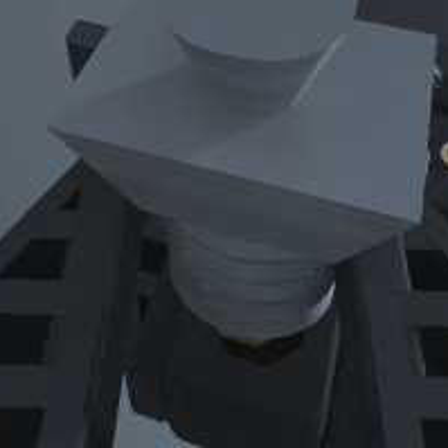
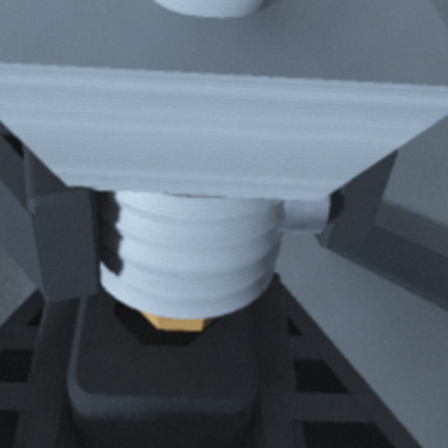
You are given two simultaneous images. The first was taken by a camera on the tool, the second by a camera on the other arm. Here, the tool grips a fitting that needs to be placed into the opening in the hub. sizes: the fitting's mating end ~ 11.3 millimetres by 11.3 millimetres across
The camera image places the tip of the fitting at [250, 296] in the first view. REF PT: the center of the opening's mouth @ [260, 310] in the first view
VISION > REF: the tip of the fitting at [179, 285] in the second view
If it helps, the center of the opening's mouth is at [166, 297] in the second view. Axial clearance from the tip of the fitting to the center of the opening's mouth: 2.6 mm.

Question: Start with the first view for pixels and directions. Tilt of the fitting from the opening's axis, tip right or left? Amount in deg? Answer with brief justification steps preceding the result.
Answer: Tip at [250, 296]
30 mm back along its center line: [254, 134]
If it were straight, that would be at [258, 143]
The difference has a component of 4.4 px left
At about 10.06 px/mm, that's 4.4 / 10.06 = 0.4 mm
Its rear end leans asin(0.4 / 30) = 1° that way, so its tip points right
So: right, 1°

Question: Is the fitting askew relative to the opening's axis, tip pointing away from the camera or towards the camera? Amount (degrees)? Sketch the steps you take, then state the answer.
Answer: If it were straight, the fitting would be seen about 26° from end-on
It's seen about 28° from end-on
Its rear end leans 28 - 26 = 2° away from the camera, so its tip points towards the camera
So: towards, 2°
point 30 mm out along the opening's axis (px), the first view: [270, 163]
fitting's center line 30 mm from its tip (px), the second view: [200, 74]
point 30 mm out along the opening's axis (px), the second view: [174, 92]
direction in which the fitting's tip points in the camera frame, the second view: [-0.05, 0.78, 0.62]
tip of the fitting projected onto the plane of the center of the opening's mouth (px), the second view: [179, 298]
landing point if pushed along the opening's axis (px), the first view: [249, 306]
